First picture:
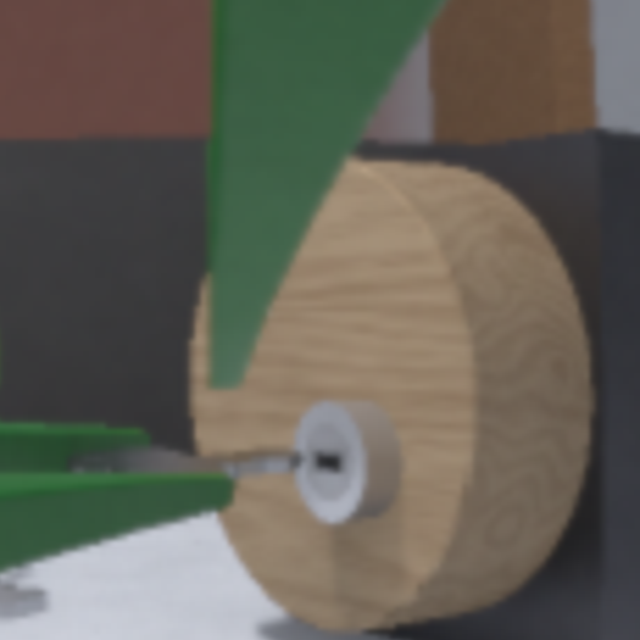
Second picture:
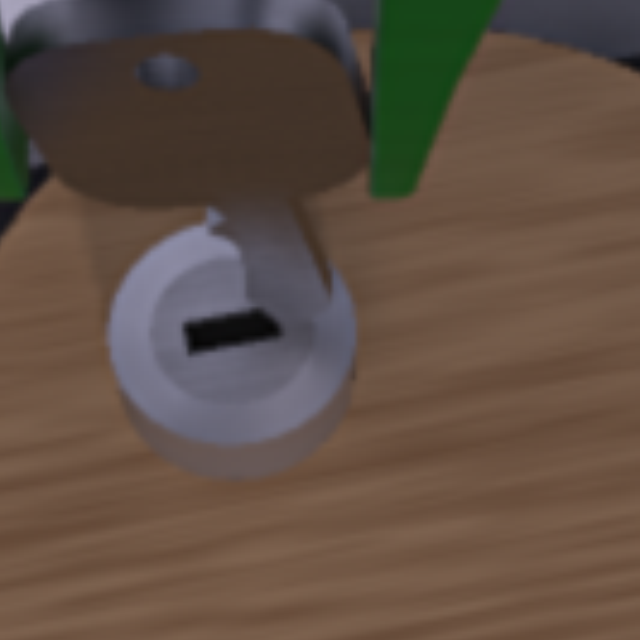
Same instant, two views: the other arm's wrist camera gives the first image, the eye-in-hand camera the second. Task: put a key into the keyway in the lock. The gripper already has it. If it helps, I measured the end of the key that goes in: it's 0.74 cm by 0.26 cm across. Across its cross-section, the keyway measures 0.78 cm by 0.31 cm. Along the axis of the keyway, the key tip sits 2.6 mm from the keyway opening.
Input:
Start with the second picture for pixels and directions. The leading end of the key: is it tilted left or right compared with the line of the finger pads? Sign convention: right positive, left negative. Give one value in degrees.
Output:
10
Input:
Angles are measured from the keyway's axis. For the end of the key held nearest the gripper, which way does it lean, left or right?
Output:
left
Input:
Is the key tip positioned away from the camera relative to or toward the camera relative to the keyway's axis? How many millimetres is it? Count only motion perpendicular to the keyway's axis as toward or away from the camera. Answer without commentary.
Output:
0 mm
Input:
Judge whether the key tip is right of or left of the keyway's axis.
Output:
Right
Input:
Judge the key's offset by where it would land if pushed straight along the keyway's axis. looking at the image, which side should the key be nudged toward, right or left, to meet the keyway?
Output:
left
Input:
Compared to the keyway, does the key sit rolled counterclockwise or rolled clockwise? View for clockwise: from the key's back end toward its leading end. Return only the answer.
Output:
Clockwise
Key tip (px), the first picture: (297, 458)
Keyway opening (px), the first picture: (328, 462)
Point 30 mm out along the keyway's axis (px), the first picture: (172, 476)
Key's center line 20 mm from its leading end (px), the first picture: (210, 470)
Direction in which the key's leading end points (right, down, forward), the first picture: [0.74, -0.13, 0.66]
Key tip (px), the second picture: (294, 308)
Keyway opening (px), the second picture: (232, 330)
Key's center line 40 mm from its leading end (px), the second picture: (166, 44)
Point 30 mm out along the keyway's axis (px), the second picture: (212, 138)
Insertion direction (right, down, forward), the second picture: [0.00, 0.40, 0.92]
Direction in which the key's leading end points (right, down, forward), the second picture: [0.18, 0.37, 0.91]
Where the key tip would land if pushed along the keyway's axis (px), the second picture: (295, 322)
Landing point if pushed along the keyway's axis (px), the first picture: (310, 457)
